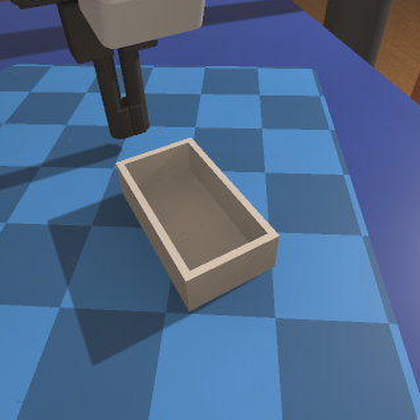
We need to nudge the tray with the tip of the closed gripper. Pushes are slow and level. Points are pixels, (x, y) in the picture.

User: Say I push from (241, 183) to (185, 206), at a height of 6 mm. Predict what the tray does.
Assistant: It slides, and turns counterclockwise by about 30° (seen from above).
